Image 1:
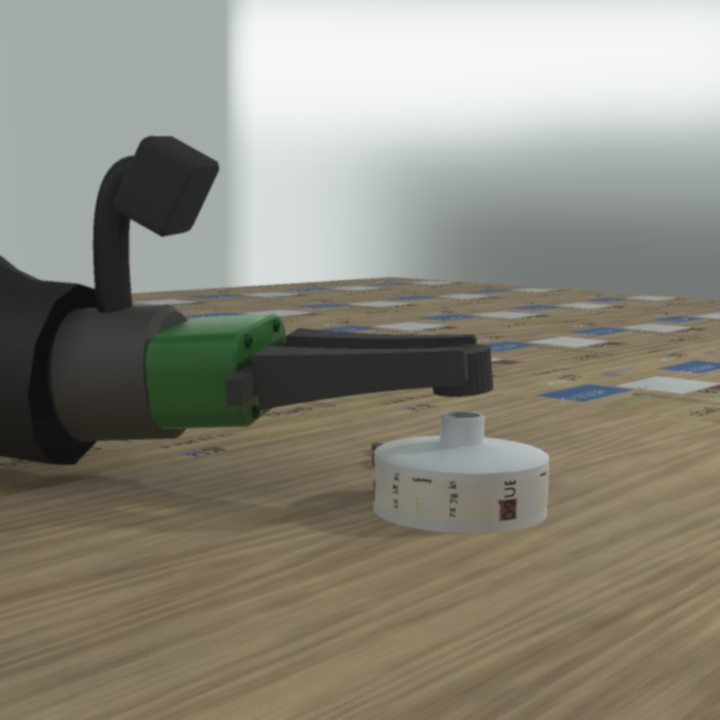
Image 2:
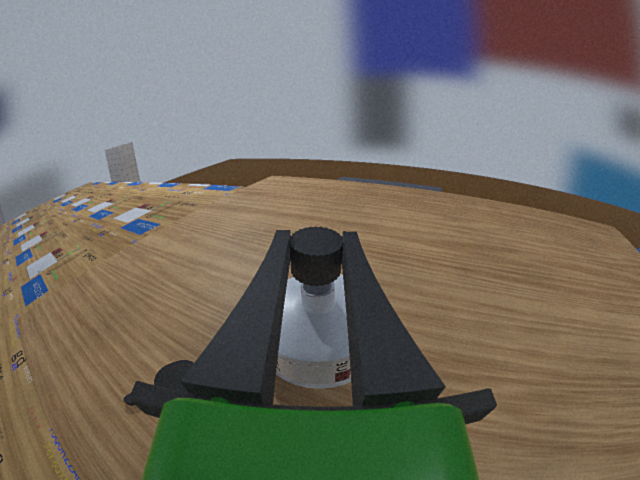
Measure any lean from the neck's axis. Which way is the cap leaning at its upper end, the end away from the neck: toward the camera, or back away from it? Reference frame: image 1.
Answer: Toward the camera

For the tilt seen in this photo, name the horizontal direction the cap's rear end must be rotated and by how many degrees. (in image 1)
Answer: Right, 6°
